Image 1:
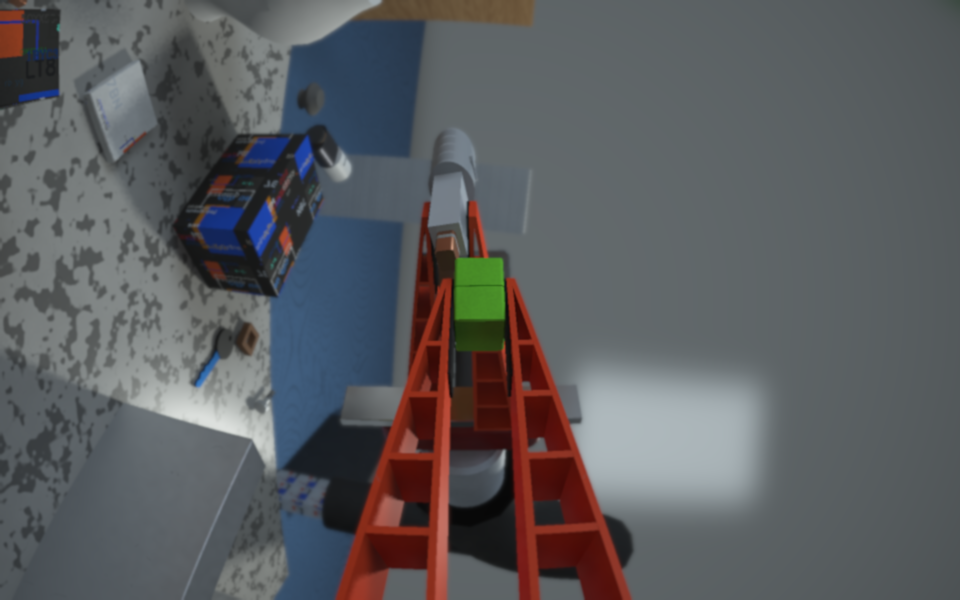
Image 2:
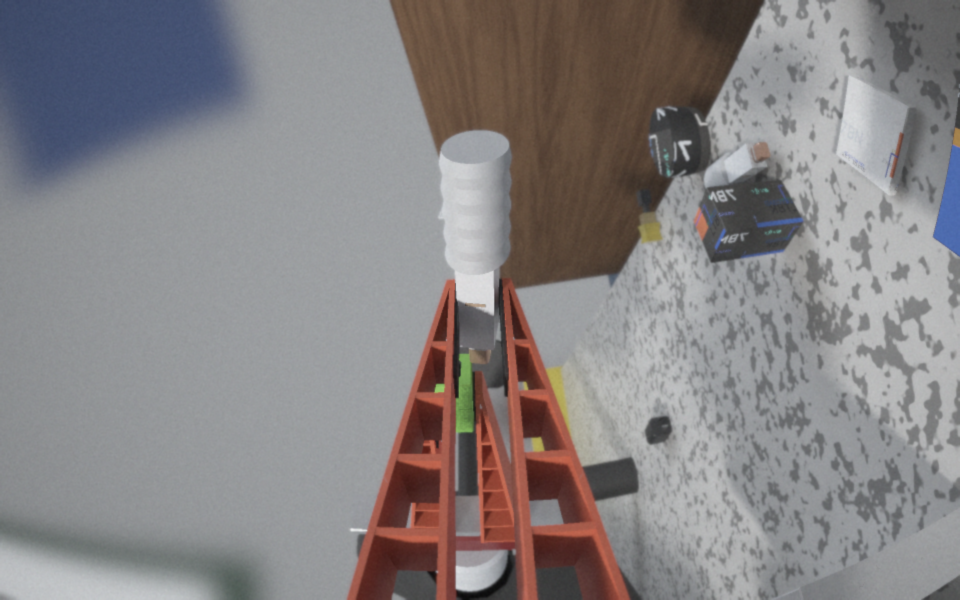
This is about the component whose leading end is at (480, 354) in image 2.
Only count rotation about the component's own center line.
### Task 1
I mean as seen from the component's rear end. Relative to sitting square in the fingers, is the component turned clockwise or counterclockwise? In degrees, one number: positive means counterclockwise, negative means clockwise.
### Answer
-9
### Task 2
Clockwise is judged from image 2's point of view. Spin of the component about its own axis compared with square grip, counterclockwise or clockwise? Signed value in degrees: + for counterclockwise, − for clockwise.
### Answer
-9
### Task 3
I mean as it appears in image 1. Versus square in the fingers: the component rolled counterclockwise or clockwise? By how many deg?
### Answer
9° counterclockwise
